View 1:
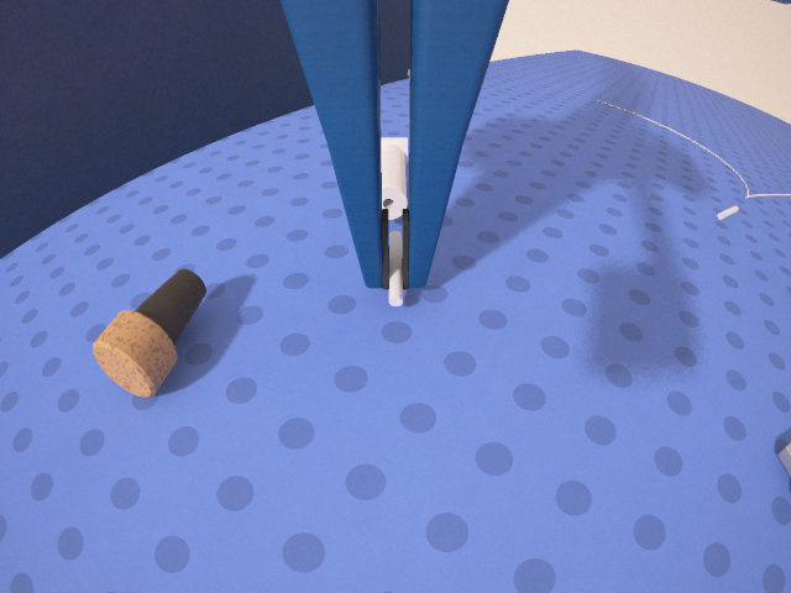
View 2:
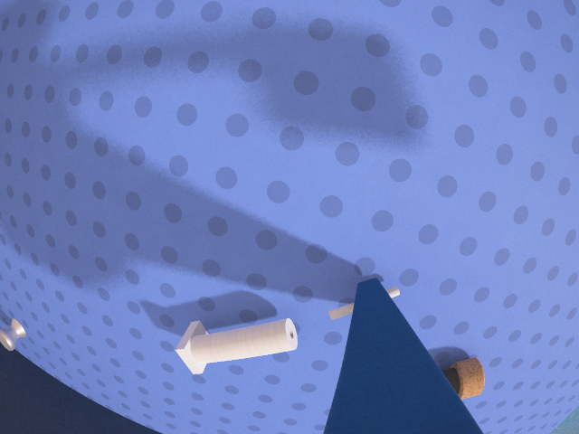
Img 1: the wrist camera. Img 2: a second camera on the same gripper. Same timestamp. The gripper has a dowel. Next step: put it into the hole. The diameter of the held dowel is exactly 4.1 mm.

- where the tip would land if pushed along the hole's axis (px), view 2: (290, 325)
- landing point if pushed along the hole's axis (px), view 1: (395, 210)
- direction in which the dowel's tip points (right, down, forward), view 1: [0.00, -0.75, 0.66]
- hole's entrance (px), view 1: (388, 203)
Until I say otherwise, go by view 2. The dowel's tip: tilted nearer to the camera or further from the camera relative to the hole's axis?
nearer
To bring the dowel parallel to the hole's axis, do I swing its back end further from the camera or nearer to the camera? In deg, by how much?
nearer, 6°
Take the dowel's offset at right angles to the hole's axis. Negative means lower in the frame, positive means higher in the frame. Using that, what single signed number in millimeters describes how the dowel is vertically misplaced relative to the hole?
+3.8 mm
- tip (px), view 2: (330, 315)
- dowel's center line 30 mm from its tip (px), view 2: (396, 290)
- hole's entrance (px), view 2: (291, 333)
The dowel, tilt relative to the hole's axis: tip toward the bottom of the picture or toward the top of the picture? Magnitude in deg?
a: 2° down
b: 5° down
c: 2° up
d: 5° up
b
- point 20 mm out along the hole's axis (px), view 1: (387, 231)
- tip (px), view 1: (395, 235)
